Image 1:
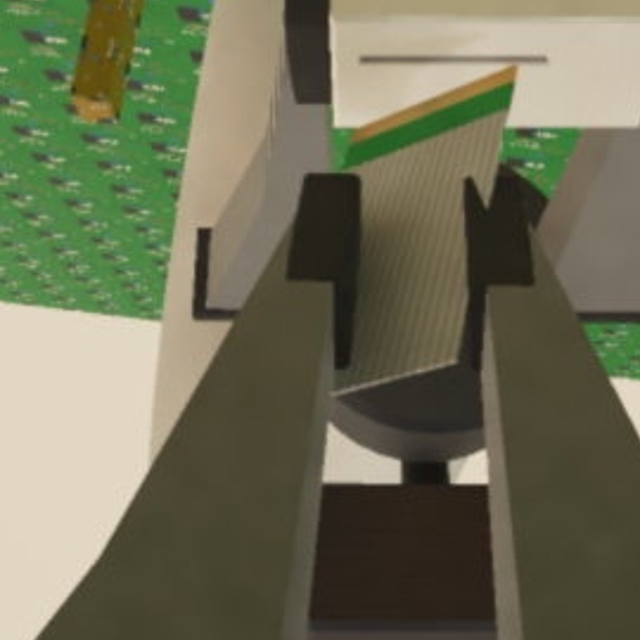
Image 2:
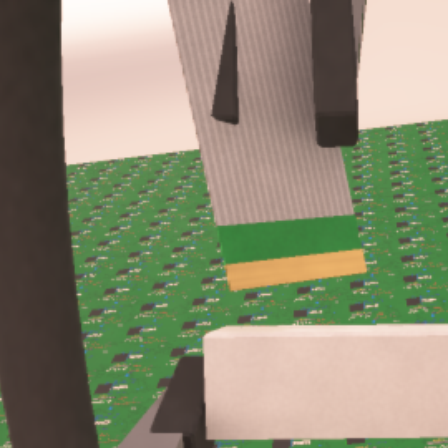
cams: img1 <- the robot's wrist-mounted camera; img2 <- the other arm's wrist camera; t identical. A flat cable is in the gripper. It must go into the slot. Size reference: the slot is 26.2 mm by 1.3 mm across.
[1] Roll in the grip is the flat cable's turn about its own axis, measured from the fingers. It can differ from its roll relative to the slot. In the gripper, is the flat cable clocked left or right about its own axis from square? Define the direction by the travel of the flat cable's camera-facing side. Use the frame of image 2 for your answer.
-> Right

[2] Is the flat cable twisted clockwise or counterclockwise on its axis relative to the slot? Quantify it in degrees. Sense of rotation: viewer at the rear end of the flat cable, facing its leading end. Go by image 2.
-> Counterclockwise, 33 degrees

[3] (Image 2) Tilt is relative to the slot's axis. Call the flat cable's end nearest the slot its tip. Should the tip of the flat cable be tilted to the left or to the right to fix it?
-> The tip should be tilted to the left.

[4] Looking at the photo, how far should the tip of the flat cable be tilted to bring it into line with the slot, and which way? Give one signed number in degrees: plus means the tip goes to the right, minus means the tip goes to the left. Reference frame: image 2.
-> -11°

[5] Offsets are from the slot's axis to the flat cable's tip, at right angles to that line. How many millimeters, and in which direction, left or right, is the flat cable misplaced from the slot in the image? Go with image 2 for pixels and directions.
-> 3.2 mm, left

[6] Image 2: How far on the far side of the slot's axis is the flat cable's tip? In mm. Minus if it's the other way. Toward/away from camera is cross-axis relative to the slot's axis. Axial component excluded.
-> -0.4

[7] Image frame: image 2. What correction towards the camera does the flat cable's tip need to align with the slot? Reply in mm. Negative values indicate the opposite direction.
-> -0.4

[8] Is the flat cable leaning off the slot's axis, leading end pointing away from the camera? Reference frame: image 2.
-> No

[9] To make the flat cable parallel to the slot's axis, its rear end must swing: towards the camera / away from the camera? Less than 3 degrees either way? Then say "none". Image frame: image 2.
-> Towards

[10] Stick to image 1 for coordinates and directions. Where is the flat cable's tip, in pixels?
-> (433, 99)

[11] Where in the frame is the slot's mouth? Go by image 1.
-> (455, 60)

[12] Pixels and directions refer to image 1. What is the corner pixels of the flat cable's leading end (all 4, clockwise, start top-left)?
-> (358, 127), (513, 64), (515, 68), (360, 130)

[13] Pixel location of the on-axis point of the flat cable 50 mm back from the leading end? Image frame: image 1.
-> (352, 375)

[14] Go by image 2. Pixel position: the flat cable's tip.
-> (302, 281)

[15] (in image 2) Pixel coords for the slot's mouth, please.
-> (322, 327)

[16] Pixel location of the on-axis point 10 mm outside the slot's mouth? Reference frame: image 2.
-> (321, 265)

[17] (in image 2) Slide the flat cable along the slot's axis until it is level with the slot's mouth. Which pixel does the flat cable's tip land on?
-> (302, 327)

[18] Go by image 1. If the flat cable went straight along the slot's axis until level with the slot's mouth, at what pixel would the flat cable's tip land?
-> (432, 63)

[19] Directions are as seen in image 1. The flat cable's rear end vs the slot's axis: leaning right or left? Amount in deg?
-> Left, 11 degrees

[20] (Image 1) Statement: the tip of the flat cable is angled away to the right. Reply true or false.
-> true
